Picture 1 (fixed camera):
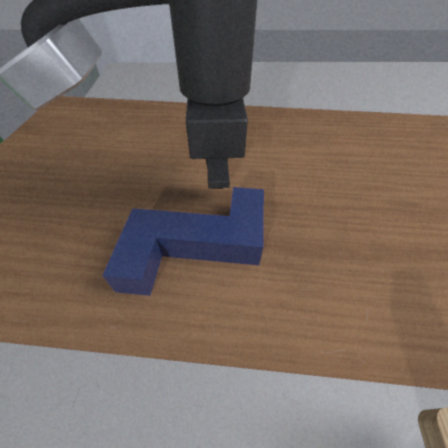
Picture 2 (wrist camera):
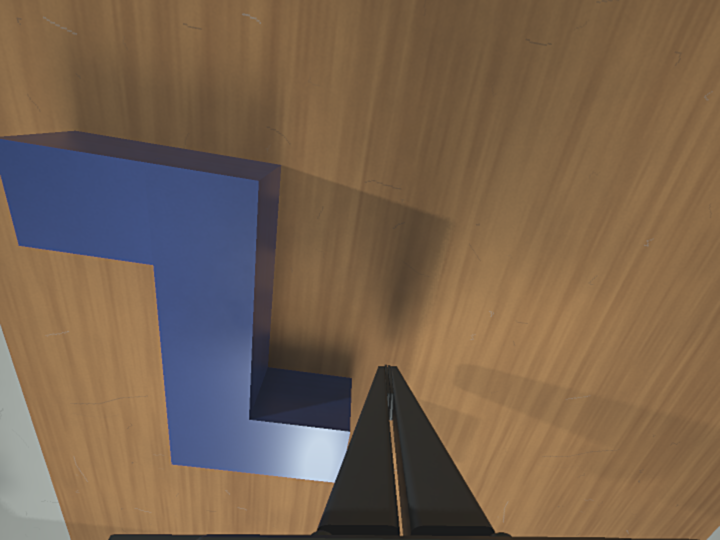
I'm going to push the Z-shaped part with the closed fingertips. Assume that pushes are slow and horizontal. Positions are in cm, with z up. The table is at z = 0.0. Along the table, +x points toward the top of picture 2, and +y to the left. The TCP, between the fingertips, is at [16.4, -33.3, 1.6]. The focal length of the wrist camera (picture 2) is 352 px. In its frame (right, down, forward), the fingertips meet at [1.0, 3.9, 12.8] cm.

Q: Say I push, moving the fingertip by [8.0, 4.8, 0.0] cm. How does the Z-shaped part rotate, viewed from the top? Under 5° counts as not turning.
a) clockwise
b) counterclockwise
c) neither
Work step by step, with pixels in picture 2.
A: The push goes from [386, 377] to [218, 144].
In picture 2, it goes mostly up.
The center of mass is at [222, 326]. Projected to the push's height, it's at [219, 329].
The push's line passes right of the center of mass.
Pushing up, right of the center of mass, turns it counterclockwise.
Answer: b
